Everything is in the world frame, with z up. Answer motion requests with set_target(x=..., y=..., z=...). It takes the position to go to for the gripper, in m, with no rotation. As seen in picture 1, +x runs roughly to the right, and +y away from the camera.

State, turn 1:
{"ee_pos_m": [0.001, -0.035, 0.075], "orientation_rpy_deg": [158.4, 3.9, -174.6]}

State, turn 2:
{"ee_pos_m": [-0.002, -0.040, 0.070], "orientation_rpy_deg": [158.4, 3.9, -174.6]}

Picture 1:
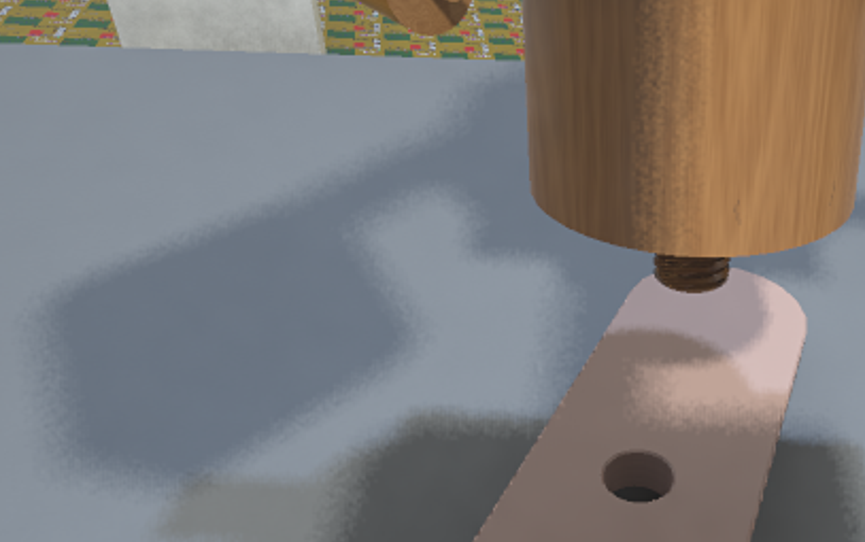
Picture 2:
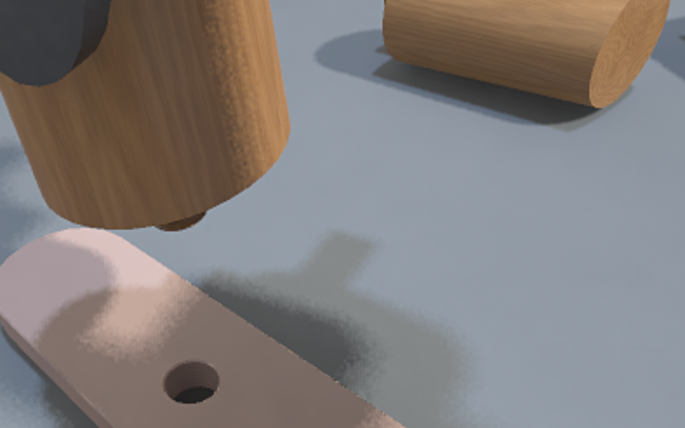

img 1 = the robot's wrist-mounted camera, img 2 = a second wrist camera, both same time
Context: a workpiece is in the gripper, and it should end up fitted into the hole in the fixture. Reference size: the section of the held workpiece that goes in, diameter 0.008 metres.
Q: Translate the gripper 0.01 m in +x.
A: set_target(x=0.008, y=-0.040, z=0.070)

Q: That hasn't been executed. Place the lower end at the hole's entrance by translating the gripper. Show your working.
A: Now at [-0.002, -0.040, 0.070]
Move by [-0.004, 0.000, -0.030]
x: -0.002 - 0.004 = -0.006
y: -0.040 + 0.000 = -0.040
z: 0.070 - 0.030 = 0.040
So: set_target(x=-0.006, y=-0.040, z=0.040)

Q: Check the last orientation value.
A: [158.4, 3.9, -174.6]
